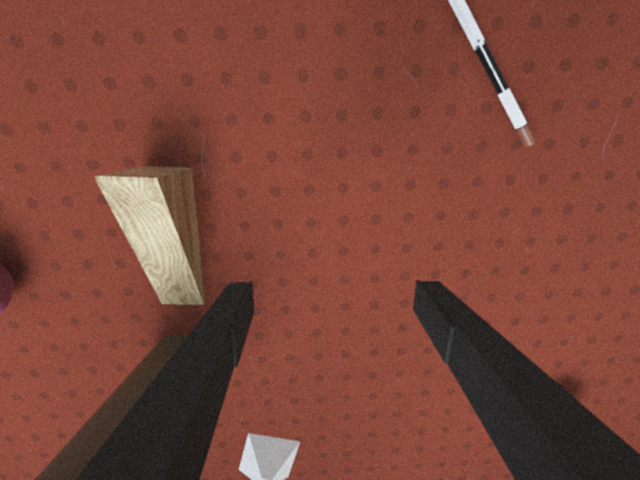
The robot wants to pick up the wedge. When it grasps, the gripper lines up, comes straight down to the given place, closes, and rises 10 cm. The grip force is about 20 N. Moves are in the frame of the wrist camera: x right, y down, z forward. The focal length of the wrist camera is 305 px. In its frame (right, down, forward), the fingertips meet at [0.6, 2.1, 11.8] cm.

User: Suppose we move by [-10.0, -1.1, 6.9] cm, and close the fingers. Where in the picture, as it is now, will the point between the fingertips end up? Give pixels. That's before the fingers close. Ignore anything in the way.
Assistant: [164, 257]

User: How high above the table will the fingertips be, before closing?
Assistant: 2.6 cm

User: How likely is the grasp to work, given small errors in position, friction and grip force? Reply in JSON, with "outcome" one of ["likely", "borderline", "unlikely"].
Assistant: {"outcome": "borderline"}
